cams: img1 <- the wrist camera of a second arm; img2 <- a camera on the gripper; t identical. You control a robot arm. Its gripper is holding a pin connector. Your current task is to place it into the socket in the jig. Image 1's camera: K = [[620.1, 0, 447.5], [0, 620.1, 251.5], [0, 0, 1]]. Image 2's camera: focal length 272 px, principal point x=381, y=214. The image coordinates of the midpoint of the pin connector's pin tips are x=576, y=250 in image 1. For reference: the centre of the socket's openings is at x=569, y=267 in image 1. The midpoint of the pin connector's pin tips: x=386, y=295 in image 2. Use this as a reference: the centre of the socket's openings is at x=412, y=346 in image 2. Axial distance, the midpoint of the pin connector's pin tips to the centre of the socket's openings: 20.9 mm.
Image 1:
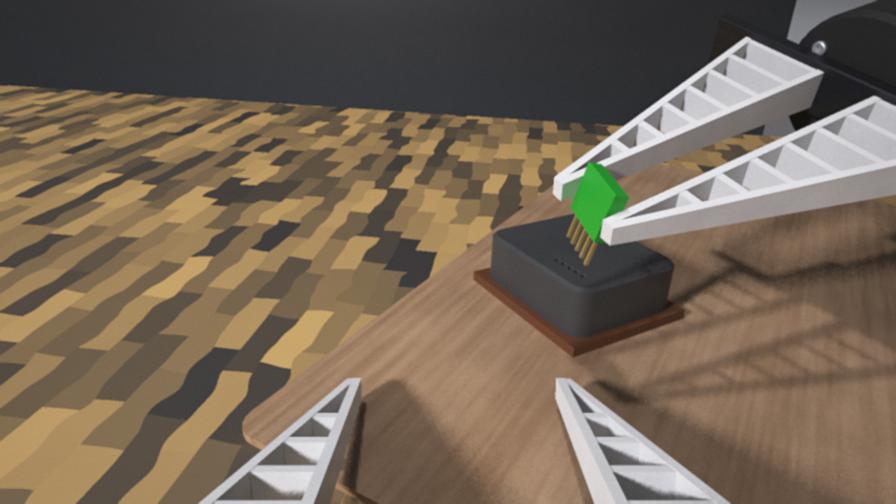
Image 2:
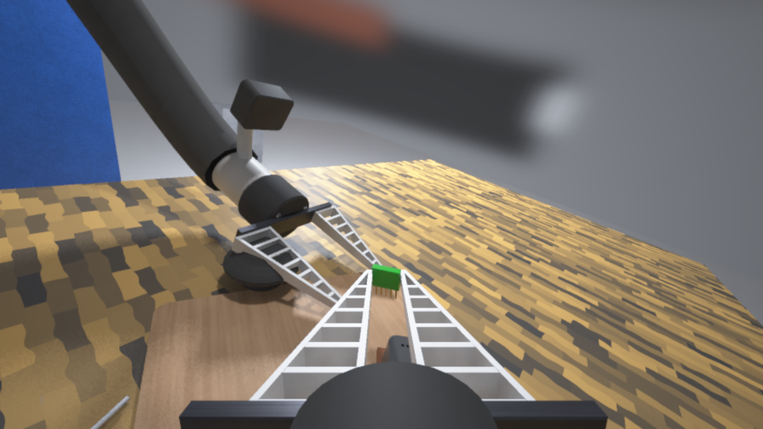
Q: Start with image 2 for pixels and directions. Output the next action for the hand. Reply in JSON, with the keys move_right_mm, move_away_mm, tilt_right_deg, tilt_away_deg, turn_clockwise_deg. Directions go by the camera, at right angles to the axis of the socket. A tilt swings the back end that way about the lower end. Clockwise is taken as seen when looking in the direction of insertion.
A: {"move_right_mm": 28.2, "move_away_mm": -11.5, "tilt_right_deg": 11, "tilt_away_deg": 11, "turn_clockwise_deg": -17}
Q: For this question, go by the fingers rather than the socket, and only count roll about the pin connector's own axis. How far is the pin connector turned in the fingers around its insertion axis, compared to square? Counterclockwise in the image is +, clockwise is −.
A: -17°
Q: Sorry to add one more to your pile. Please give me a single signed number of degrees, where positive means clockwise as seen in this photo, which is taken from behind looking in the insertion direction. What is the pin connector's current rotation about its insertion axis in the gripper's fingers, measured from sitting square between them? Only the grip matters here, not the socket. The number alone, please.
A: 17
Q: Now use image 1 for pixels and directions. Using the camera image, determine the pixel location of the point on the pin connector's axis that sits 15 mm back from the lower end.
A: x=595, y=208
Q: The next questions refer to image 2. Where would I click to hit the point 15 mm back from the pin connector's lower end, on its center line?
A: x=386, y=279
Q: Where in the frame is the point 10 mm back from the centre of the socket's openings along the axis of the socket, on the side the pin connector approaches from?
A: x=417, y=336
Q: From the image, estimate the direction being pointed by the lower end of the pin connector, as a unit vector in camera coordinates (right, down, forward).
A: [0.00, 0.86, 0.51]
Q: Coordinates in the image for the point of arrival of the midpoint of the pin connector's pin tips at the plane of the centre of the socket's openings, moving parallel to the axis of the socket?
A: x=379, y=318
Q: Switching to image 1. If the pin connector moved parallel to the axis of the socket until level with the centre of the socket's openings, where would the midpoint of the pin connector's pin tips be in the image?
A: x=568, y=310
